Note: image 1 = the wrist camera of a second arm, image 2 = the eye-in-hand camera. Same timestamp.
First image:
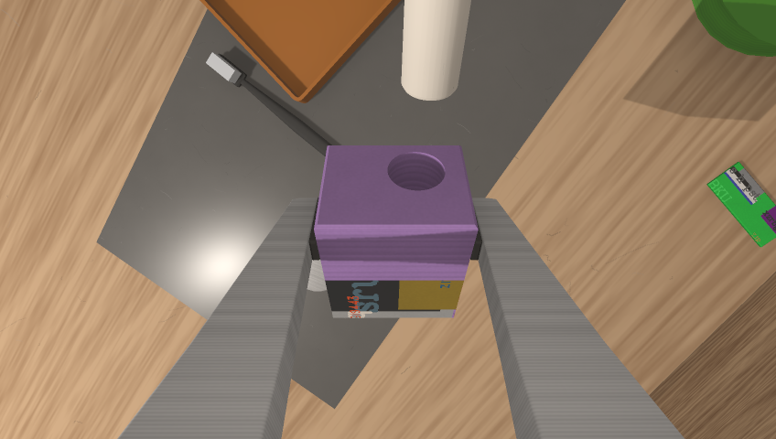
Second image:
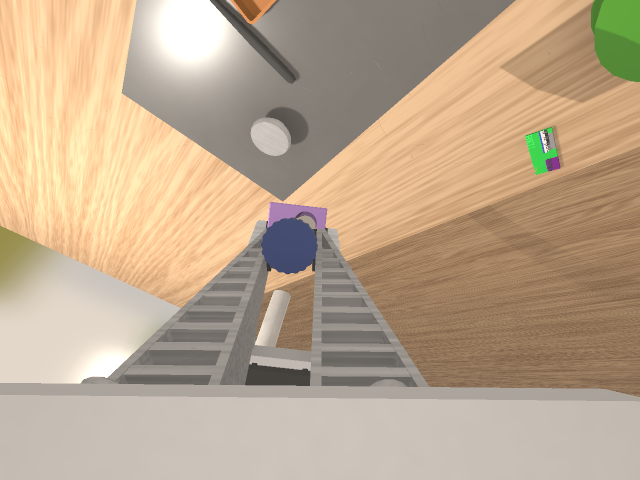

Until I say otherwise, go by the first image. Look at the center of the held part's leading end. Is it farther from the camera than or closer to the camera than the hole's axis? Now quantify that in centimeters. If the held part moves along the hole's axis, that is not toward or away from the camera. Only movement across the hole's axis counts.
closer, 0.03 cm
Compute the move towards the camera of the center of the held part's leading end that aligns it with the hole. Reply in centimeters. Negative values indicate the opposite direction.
-0.03
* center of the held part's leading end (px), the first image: (429, 86)
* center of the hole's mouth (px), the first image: (416, 170)
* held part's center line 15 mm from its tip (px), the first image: (436, 15)
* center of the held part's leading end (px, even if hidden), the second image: (305, 226)
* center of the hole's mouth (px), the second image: (305, 223)
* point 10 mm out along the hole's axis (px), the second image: (304, 223)
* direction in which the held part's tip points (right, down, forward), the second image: [0.00, -0.10, 0.99]
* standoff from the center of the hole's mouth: 2.49 cm
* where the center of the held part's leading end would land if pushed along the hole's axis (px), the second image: (307, 224)
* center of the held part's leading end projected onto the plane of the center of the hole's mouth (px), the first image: (421, 171)
